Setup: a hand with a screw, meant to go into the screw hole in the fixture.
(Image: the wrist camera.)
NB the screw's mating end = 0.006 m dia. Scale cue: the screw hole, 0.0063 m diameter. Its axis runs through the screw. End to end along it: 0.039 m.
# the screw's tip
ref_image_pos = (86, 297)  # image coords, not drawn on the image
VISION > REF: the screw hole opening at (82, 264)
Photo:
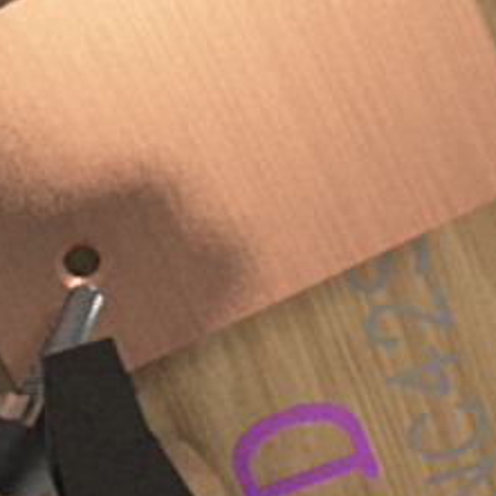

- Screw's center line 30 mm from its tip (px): (30, 414)
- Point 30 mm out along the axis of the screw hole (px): (95, 347)
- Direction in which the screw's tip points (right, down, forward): [0.33, -0.43, 0.84]
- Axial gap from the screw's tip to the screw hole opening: 8 mm
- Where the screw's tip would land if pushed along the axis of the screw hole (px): (83, 278)

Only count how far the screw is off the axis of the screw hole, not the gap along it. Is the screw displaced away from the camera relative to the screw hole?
Yes

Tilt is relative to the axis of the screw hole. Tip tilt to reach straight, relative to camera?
6.5° away from the camera.

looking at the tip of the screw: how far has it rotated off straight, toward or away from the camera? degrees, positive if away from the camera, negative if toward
-6.5°

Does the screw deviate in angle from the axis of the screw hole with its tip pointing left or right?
Right

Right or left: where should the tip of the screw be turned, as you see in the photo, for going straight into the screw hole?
left
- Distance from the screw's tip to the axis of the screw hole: 3 mm
